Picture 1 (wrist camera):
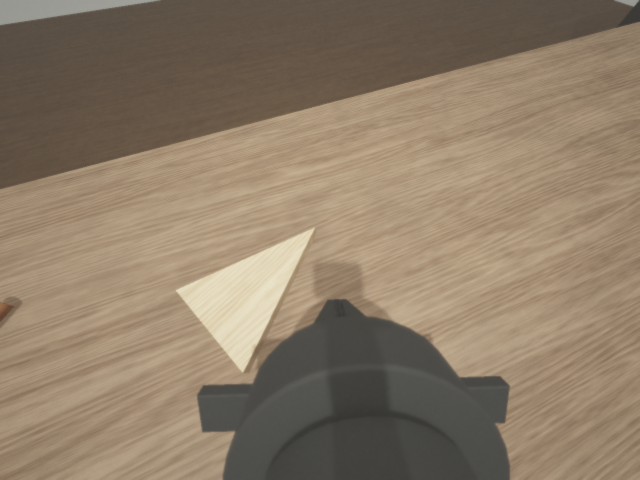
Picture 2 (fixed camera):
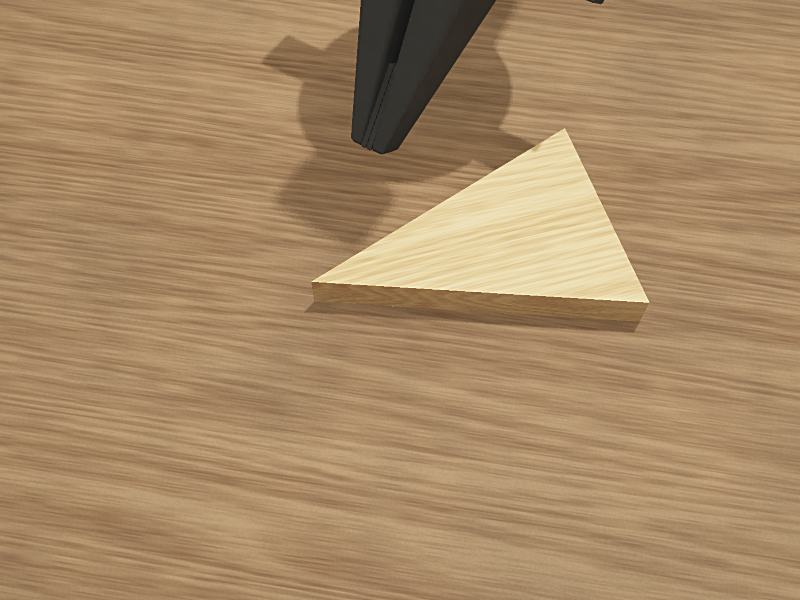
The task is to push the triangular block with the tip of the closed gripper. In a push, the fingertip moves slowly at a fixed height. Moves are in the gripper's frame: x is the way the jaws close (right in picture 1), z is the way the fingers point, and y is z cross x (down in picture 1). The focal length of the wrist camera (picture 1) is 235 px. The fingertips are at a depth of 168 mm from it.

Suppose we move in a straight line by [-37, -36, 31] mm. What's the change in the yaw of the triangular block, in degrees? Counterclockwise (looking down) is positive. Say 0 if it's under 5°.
23
